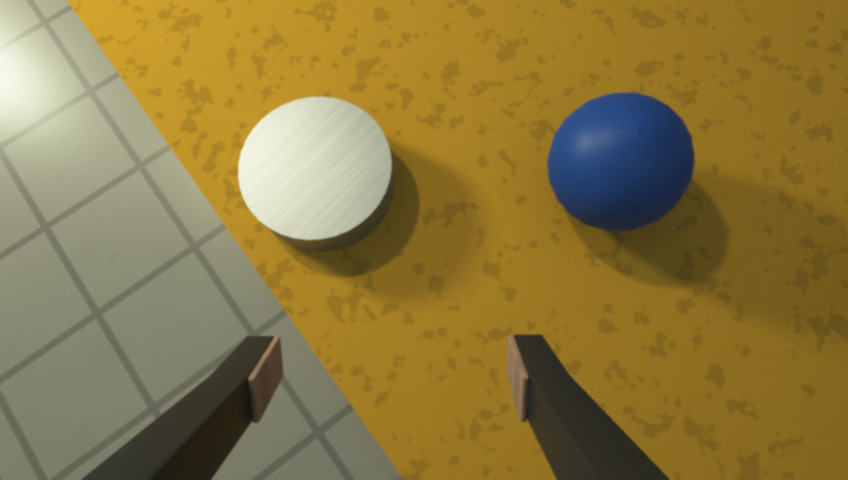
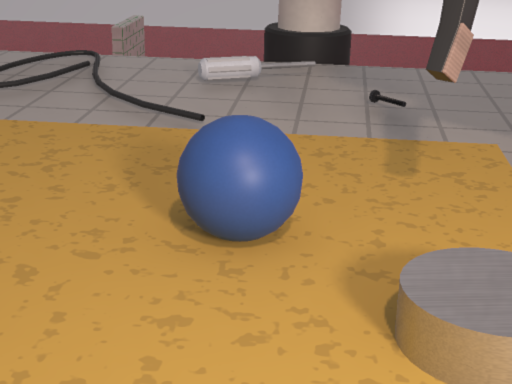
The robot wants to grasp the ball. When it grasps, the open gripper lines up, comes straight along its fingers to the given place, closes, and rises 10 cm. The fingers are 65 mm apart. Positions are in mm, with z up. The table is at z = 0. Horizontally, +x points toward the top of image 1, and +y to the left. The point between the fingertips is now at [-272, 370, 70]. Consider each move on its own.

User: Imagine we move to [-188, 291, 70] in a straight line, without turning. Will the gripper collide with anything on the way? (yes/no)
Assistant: no

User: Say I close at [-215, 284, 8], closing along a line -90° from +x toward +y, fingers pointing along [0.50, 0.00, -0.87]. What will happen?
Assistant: It slips out as the fingers close.

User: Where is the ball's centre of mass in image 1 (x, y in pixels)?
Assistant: [617, 163]

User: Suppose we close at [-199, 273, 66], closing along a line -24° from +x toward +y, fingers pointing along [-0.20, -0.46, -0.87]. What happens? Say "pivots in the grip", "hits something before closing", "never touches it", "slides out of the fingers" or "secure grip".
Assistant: never touches it

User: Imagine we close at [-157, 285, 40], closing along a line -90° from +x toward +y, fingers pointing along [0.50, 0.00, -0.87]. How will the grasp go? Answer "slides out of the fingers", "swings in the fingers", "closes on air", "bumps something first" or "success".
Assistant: closes on air

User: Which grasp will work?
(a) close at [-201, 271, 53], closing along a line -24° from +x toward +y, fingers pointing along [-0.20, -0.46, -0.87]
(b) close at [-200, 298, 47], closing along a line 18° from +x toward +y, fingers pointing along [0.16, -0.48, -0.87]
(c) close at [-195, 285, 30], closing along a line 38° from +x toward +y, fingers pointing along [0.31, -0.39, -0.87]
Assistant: (c)

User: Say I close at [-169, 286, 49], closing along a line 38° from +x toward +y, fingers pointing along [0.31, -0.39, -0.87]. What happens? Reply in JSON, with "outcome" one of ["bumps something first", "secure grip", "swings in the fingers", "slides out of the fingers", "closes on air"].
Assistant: {"outcome": "bumps something first"}

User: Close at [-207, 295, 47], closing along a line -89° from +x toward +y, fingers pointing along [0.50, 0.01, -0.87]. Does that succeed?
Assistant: No

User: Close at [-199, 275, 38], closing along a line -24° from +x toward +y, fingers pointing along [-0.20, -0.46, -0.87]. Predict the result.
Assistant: It's held firmly, and lifts cleanly.
